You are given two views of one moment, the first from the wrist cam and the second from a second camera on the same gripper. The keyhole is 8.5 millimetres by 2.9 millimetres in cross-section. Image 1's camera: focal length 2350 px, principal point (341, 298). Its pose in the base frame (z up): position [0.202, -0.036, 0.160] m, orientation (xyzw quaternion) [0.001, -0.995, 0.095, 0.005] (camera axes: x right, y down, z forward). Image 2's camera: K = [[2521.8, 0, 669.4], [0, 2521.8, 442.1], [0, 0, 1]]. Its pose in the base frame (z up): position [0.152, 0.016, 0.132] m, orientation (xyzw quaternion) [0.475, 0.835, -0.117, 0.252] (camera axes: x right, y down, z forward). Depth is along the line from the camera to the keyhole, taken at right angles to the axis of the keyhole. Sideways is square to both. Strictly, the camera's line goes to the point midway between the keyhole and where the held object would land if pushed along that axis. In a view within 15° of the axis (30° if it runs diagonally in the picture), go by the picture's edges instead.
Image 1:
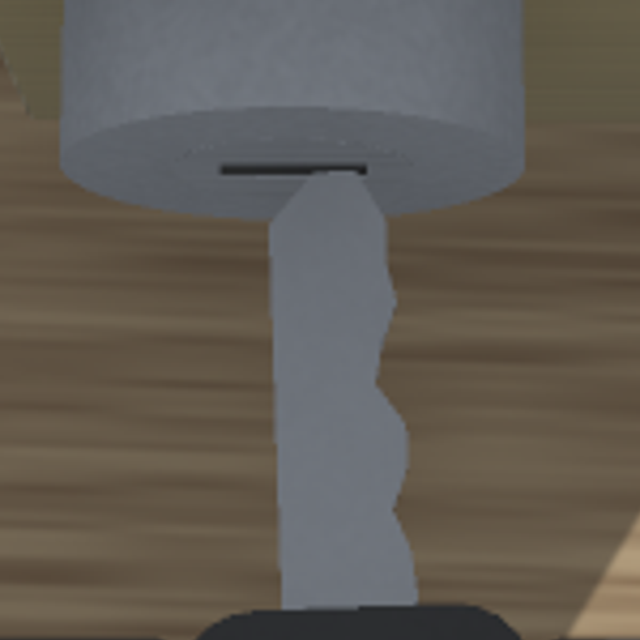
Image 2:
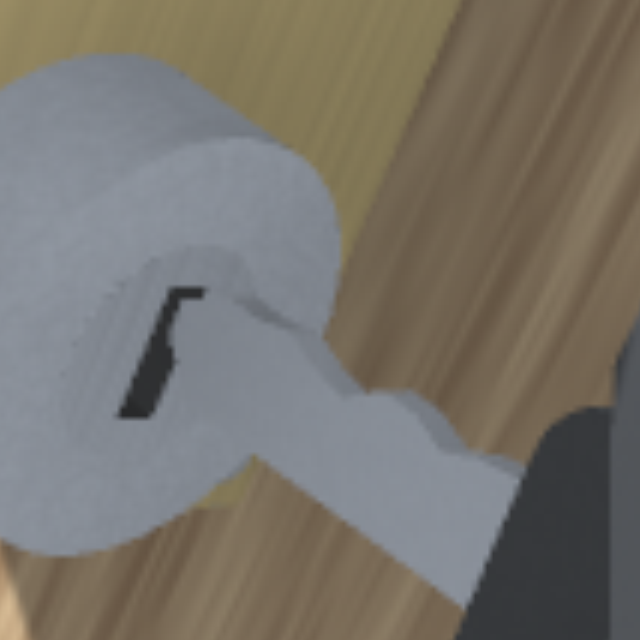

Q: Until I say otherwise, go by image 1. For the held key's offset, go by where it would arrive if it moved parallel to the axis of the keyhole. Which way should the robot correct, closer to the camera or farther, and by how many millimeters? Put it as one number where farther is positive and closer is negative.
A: -0.9 mm
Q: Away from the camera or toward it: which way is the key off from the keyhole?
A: away
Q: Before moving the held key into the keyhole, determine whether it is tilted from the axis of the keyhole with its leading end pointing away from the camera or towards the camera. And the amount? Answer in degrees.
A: 0.9° away
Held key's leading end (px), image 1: (335, 176)
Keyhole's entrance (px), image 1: (292, 169)
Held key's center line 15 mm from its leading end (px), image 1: (345, 432)
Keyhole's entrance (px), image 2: (161, 352)
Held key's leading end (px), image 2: (190, 316)
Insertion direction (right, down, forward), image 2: [-0.73, -0.52, 0.43]
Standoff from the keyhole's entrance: 0.2 mm
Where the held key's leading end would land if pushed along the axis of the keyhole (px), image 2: (187, 314)
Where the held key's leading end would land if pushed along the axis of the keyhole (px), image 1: (335, 172)
